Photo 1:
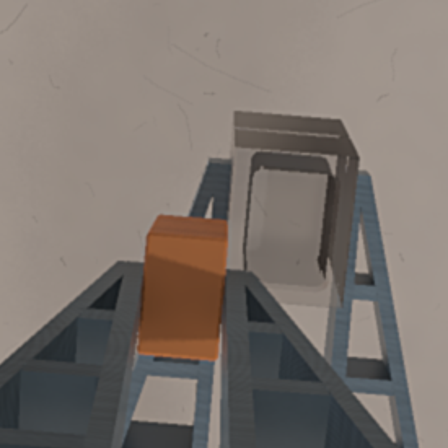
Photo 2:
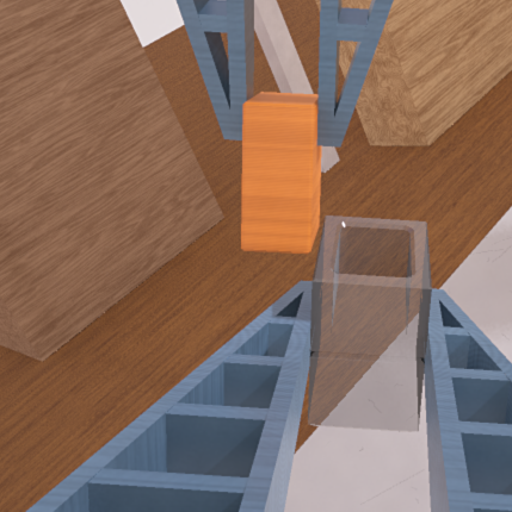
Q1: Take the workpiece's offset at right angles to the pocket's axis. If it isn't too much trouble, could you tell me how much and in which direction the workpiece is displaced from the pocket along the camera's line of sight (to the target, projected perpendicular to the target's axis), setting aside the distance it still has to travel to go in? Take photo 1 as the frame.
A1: 5.1 mm away from the camera
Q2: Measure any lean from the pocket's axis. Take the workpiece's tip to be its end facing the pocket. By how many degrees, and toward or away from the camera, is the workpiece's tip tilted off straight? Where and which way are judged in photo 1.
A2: 11 degrees, away from the camera.
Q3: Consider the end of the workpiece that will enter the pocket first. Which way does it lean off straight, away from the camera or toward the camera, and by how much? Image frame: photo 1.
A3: Away from the camera, 11°
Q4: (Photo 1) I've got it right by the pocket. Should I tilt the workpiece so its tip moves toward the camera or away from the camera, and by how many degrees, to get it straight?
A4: Tip toward the camera, 11°
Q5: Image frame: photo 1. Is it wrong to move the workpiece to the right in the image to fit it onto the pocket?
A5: No
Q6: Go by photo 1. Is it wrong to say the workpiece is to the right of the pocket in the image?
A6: Yes
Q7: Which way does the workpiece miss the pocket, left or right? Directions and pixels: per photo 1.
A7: left
